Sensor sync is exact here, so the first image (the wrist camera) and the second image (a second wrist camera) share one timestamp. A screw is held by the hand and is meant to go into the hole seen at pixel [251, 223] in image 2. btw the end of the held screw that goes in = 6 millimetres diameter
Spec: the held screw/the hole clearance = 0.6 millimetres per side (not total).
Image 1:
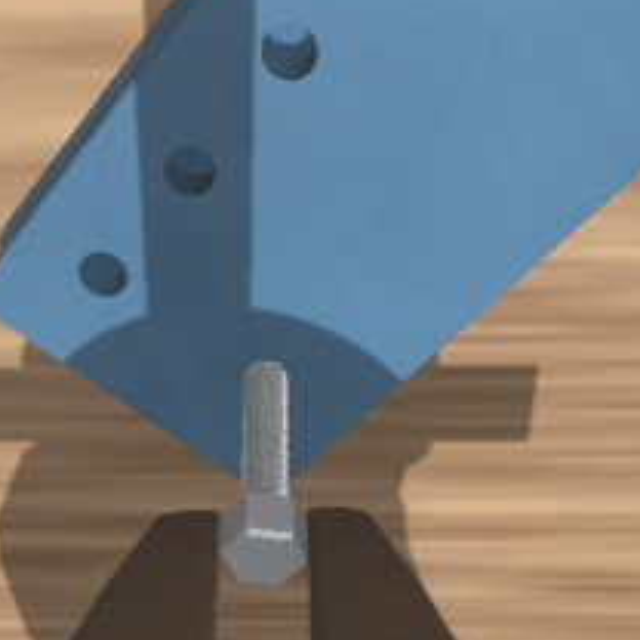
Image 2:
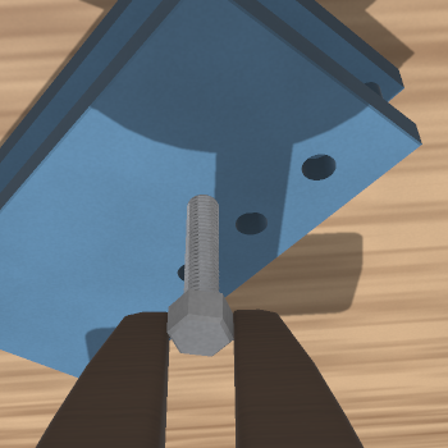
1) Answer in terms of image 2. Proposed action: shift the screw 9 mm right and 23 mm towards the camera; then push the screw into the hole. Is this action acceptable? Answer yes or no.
No. That move goes the wrong way. Tilt the screw's back end 2° right and 6° away from the camera, pivoting on its tip. Shift the screw 9 mm right and 23 mm away from the camera. Then slide it straight in.
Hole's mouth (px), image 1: (189, 171)
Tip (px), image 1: (266, 376)
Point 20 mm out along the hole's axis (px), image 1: (170, 242)
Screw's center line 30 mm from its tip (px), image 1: (264, 543)
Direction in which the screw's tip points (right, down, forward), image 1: [-0.02, -0.73, 0.69]
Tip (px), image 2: (202, 206)
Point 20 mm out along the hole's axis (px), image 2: (259, 294)
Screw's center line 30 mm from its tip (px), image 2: (200, 325)
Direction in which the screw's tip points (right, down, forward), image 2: [-0.02, -0.73, 0.69]
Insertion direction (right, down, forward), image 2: [-0.07, -0.79, 0.61]
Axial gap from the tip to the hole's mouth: 16 mm
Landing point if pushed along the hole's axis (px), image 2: (199, 149)
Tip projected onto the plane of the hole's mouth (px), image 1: (273, 315)
